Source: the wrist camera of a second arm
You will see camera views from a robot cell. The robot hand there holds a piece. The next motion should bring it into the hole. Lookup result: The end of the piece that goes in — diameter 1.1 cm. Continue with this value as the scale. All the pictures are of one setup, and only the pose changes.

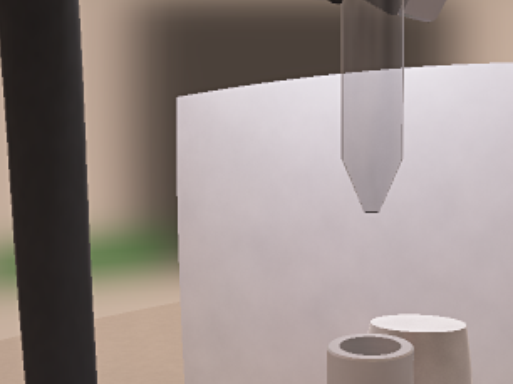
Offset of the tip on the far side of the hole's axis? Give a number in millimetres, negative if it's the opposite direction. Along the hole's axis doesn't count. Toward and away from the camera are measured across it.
0.0
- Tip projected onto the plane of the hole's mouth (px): (370, 345)

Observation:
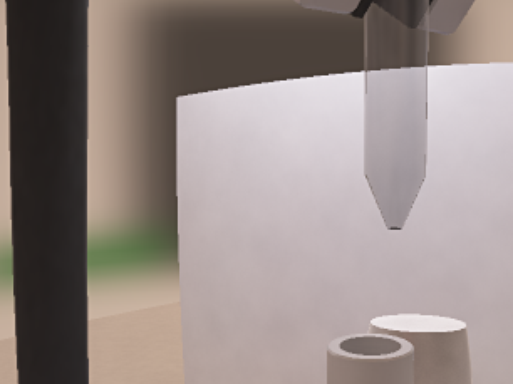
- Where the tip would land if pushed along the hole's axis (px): (392, 345)

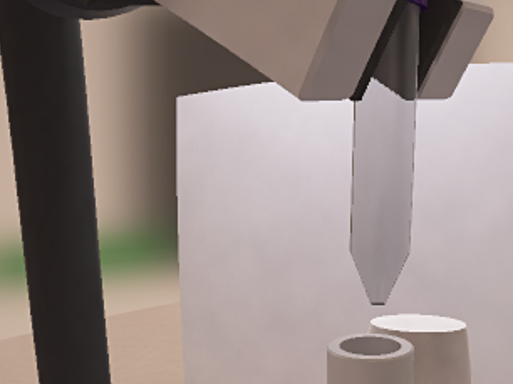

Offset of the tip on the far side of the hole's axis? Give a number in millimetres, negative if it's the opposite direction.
-1.2
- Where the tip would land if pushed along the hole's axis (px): (377, 347)

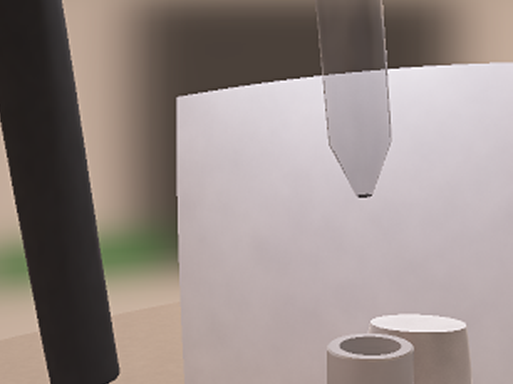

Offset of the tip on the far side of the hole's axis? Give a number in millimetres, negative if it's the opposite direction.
-1.8
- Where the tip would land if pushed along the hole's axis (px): (363, 348)

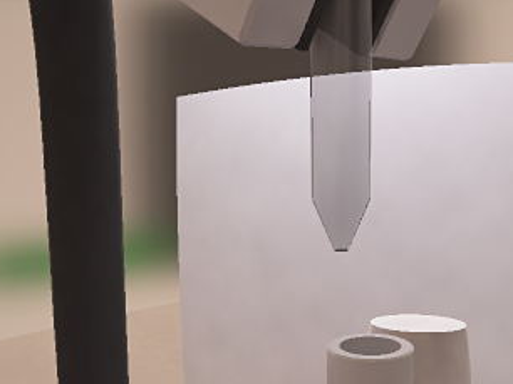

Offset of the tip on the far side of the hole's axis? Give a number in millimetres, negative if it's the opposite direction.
4.2
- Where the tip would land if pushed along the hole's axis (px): (341, 338)

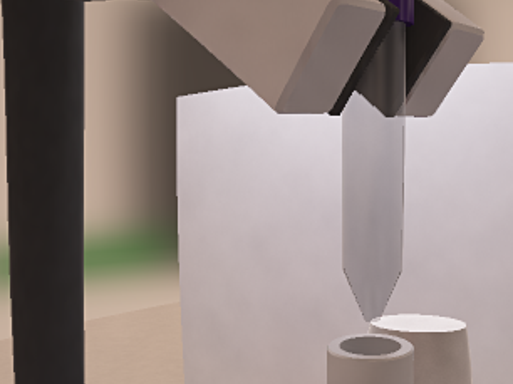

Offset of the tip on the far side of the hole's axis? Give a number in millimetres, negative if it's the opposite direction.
-0.2
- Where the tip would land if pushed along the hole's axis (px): (371, 345)

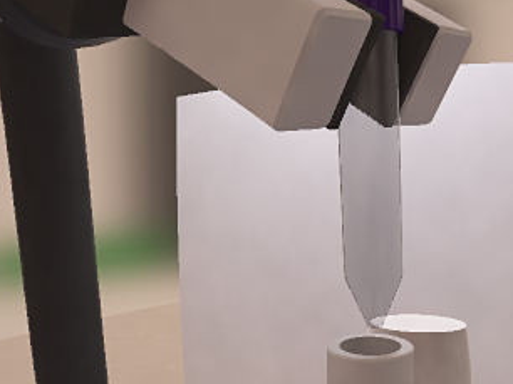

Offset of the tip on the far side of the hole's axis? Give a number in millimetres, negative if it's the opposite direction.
1.1
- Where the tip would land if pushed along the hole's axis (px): (374, 343)
